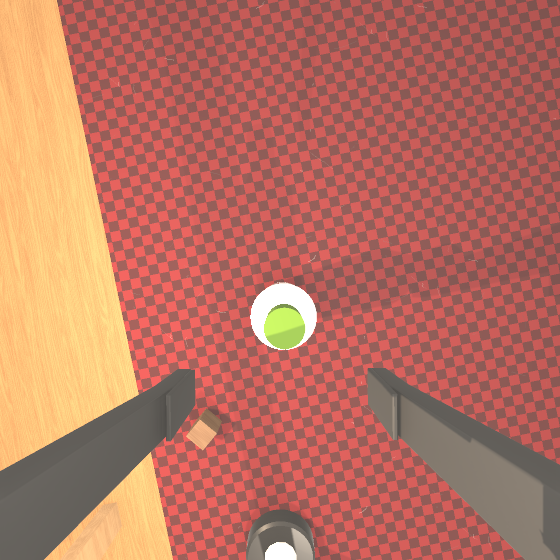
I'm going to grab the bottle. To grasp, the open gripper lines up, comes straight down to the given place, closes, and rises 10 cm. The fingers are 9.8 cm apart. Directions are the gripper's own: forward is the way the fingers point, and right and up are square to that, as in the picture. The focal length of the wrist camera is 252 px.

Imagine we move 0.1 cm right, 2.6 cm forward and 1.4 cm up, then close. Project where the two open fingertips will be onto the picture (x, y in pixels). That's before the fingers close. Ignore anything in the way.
(210, 350) and (356, 349)

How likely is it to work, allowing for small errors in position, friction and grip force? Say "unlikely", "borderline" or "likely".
borderline

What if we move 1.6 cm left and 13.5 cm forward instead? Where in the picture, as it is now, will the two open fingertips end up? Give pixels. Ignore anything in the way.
(222, 334) and (311, 334)

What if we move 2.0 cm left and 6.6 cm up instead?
(159, 272) and (331, 270)

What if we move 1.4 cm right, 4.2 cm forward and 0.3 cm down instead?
(233, 366) and (366, 365)

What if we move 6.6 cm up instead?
(194, 270) and (366, 269)

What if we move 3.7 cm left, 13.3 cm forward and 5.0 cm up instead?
(202, 289) and (291, 289)

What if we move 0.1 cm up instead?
(195, 384) and (367, 383)

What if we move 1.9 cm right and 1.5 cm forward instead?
(233, 376) and (388, 375)
